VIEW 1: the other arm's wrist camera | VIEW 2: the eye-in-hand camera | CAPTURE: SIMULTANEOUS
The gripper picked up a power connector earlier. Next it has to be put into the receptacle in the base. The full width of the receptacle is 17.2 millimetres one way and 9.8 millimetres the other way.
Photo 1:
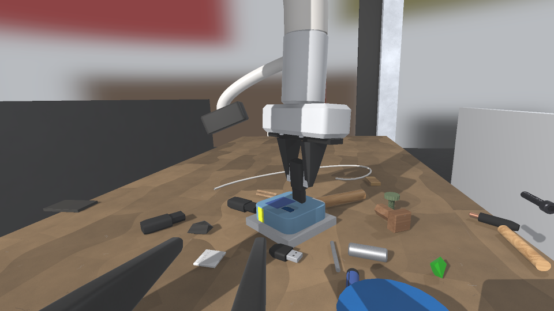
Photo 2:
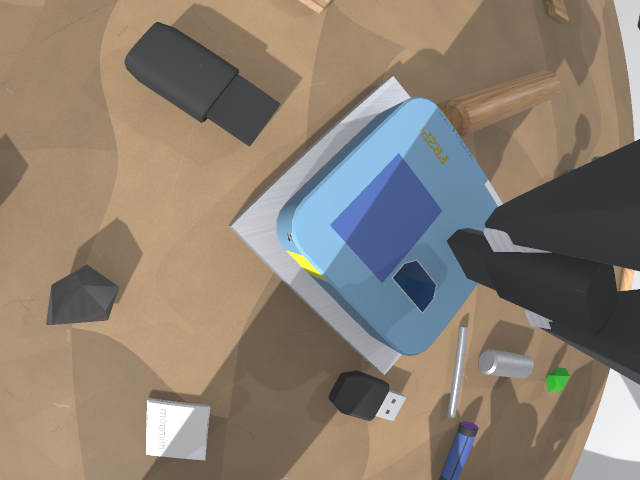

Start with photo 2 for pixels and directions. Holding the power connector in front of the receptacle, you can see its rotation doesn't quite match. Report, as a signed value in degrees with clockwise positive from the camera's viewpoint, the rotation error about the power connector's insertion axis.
+4 degrees

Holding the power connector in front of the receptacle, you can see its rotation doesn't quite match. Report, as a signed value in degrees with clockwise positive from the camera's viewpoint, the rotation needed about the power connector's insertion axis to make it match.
-4 degrees

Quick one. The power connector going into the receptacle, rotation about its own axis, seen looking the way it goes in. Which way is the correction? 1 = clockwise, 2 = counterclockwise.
2

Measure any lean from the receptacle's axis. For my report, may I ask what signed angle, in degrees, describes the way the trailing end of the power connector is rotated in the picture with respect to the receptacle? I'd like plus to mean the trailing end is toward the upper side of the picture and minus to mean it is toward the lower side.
-8°

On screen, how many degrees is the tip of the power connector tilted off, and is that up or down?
8°, up

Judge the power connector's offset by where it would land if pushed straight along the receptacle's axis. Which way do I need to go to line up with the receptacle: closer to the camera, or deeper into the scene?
Closer to the camera.

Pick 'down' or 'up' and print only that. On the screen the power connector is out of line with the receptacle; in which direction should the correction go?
down

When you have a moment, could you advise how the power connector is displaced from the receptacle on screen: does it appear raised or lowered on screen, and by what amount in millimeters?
Raised, 13.4 mm
